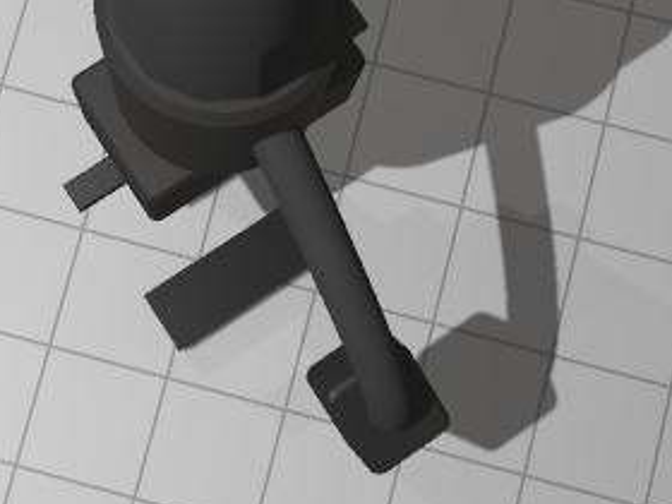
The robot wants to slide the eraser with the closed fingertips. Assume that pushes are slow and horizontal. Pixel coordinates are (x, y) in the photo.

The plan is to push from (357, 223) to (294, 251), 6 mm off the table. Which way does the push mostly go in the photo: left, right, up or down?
left

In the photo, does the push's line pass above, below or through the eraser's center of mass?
Through it

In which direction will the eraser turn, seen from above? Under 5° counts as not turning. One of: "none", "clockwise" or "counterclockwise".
none
